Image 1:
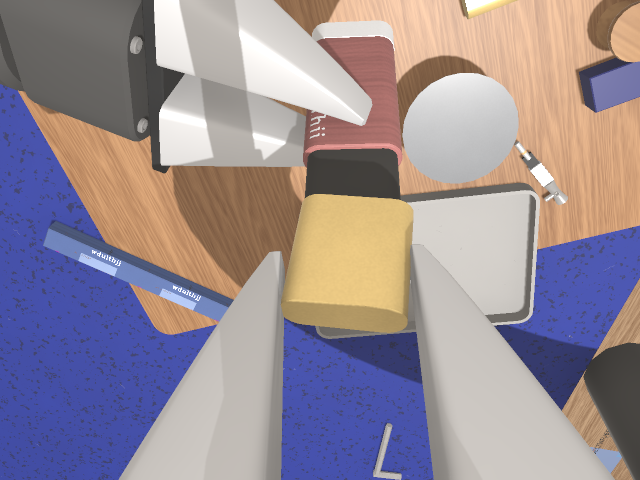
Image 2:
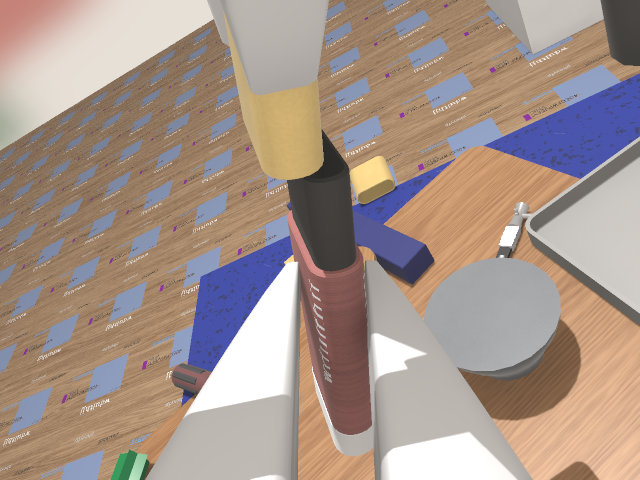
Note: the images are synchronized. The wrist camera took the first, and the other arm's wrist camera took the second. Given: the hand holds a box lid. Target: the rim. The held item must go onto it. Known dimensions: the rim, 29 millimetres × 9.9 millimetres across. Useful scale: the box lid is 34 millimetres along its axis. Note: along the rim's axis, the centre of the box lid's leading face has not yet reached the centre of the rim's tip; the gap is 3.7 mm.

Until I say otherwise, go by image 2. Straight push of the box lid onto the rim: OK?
No. Tilt the box lid's rear end 6 degrees away from the viewer, pivoting on its leading end. Move the box lid 0.62 cm to the right. Then slide it straight on.
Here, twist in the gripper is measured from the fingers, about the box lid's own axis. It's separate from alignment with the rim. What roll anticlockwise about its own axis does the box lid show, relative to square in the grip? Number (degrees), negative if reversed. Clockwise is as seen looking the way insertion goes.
0
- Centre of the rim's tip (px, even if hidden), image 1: (352,214)
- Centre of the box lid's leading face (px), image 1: (357,210)
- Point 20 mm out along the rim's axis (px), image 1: (352,269)
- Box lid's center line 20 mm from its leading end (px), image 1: (349,268)
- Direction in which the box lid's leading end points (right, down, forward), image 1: [0.14, -0.79, 0.59]
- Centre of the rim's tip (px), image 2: (311,150)
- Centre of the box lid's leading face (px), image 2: (281,137)
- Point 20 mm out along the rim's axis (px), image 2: (300,58)
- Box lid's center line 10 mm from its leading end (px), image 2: (275,95)
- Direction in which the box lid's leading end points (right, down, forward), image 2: [0.07, 0.73, 0.68]
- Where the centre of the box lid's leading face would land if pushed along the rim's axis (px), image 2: (283,153)
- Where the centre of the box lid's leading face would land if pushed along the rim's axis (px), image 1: (357,200)
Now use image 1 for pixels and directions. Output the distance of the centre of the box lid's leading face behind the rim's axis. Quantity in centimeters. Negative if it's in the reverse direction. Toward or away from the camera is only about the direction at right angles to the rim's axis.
-0.60
